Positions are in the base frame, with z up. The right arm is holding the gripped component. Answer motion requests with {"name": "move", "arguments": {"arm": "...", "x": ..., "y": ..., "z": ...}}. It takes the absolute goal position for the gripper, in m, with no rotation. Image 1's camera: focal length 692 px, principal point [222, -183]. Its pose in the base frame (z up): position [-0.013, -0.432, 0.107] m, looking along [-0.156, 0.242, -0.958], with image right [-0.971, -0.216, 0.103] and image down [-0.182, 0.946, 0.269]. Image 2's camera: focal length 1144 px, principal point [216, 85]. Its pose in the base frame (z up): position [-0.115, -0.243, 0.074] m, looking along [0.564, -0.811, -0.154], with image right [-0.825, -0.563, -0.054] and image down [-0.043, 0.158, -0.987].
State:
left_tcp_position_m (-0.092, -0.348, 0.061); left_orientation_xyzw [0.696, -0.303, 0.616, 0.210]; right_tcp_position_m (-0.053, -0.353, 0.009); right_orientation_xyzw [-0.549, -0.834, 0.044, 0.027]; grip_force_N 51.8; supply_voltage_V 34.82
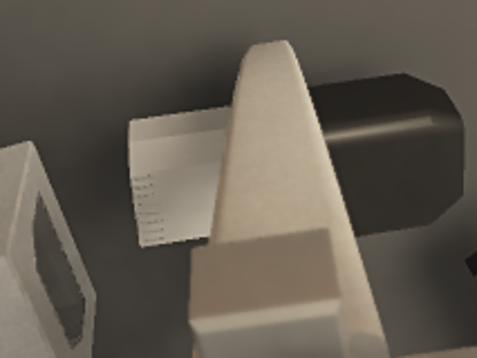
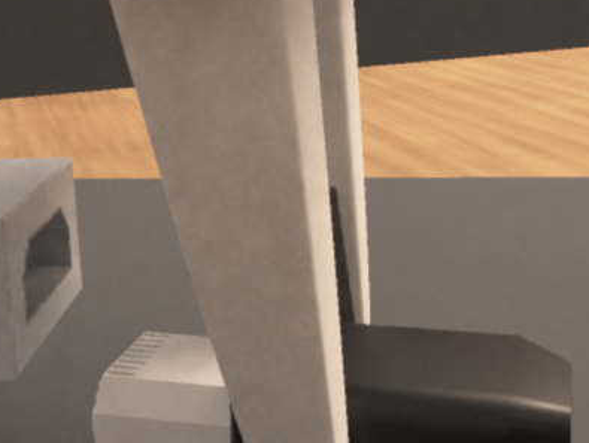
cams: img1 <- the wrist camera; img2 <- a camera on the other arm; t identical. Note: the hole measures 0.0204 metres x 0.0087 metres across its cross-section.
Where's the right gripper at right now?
(-0.053, -0.353, 0.009)
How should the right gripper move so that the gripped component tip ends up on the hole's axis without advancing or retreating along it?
{"name": "move", "arguments": {"arm": "right", "x": -0.051, "y": -0.356, "z": 0.024}}
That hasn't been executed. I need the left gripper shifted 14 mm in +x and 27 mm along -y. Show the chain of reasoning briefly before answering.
Now at (-0.092, -0.348, 0.061)
Move by (0.014, -0.027, 0.000)
x: -0.092 + 0.014 = -0.078
y: -0.348 - 0.027 = -0.375
z: 0.061 + 0.000 = 0.061
Answer: {"name": "move", "arguments": {"arm": "left", "x": -0.078, "y": -0.375, "z": 0.061}}
